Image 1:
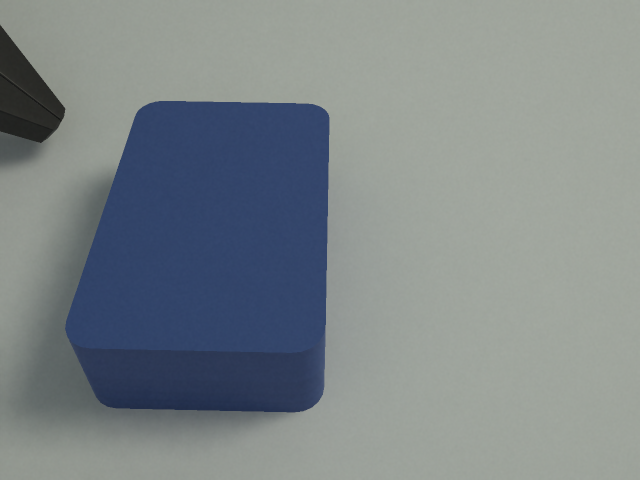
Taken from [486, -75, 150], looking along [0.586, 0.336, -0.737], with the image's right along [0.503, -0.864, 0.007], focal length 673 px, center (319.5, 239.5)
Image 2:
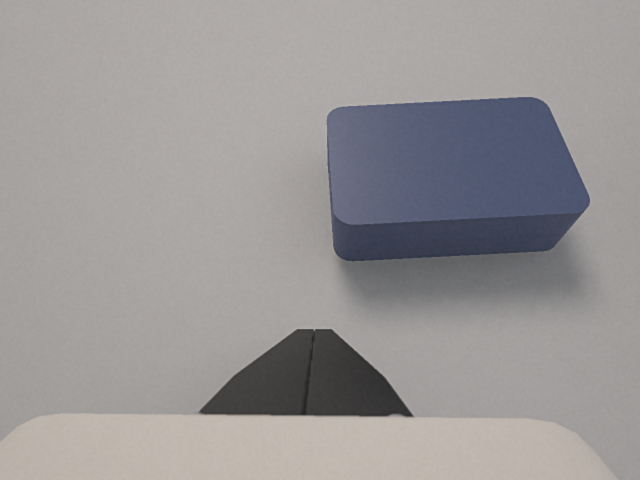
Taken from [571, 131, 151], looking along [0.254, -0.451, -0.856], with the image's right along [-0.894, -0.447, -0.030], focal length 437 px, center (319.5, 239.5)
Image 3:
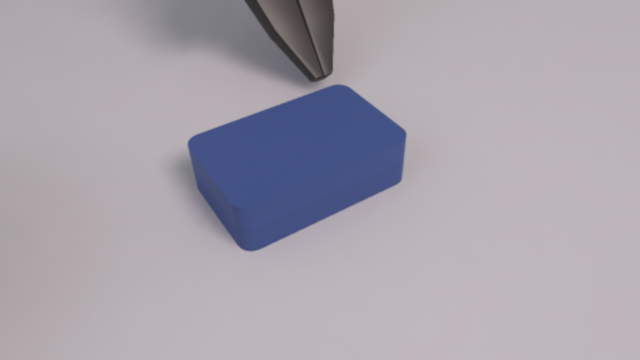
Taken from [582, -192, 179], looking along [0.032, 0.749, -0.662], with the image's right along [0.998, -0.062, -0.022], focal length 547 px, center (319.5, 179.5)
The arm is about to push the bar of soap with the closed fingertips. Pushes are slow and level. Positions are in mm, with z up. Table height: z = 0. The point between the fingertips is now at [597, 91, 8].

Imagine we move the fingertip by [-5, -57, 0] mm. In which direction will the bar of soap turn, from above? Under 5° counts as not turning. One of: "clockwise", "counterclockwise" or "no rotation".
clockwise

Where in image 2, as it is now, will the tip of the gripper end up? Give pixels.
[392, 217]

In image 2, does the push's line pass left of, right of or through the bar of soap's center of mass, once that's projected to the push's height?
Left of it

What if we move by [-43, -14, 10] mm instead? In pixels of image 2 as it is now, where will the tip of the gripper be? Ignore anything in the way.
[458, 349]

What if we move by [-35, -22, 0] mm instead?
[436, 326]
